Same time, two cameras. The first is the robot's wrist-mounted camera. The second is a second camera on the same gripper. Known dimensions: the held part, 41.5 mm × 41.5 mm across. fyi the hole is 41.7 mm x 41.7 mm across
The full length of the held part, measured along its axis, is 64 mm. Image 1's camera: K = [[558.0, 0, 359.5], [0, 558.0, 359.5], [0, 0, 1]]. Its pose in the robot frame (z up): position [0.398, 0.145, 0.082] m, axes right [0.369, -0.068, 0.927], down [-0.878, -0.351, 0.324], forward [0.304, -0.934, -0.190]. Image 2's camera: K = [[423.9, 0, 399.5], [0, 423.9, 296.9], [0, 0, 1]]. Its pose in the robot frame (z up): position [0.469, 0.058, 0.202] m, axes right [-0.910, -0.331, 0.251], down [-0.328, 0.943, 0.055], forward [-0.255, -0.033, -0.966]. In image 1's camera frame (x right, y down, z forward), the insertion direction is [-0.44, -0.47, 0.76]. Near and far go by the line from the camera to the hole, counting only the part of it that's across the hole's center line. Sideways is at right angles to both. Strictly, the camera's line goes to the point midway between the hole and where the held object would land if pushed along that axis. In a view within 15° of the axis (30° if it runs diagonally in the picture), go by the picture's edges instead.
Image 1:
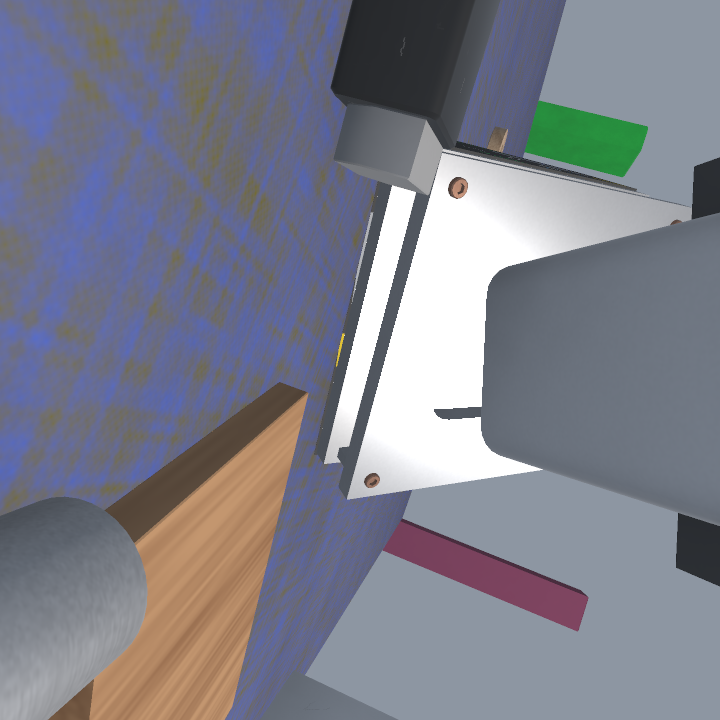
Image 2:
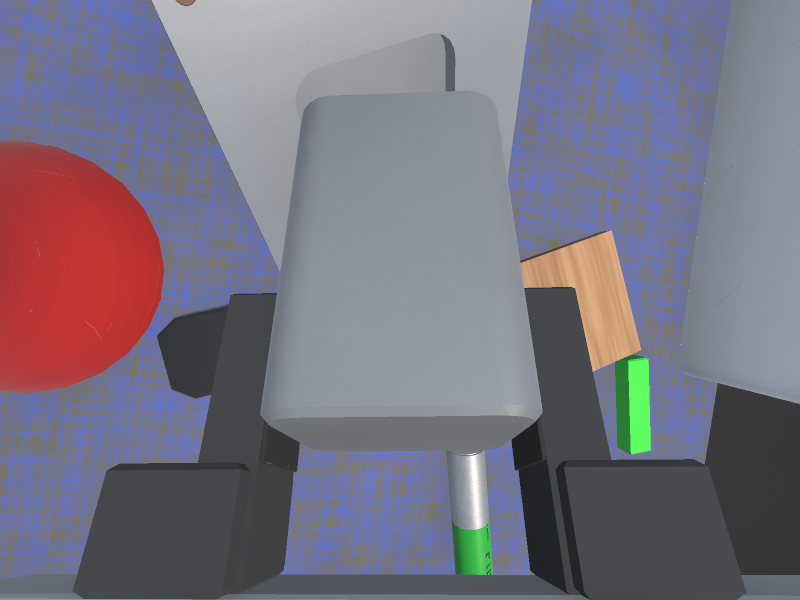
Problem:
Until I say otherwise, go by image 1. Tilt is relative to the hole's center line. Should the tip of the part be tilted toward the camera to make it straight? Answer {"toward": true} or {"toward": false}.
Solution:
{"toward": true}
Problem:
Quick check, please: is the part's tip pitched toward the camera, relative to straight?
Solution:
No
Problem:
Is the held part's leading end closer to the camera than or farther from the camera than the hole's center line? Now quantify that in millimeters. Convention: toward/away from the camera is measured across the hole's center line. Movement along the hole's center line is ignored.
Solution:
1 mm closer
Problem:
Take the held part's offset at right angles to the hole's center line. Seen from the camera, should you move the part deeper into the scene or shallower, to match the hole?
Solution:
Deeper
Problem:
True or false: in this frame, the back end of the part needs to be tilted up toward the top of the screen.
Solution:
False
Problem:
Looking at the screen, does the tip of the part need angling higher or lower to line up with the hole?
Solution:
Higher
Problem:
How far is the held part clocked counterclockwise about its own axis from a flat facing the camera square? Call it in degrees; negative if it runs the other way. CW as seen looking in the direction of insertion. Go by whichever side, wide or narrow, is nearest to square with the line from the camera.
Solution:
-1
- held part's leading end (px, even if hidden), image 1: (560, 363)
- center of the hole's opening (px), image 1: (517, 345)
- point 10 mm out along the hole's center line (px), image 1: (545, 364)
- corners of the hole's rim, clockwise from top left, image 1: (479, 257), (606, 271), (545, 412), (425, 421)
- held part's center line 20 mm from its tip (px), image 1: (629, 366)
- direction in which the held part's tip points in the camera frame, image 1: [-0.32, -0.02, 0.95]
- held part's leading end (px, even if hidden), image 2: (401, 164)
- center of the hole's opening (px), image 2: (385, 135)
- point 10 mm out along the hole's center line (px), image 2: (402, 153)
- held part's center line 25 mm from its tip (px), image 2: (402, 251)
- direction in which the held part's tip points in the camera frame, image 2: [0.00, -0.90, 0.44]
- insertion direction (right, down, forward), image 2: [-0.44, -0.69, 0.58]
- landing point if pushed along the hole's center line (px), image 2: (378, 137)
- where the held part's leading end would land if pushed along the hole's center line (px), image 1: (520, 337)
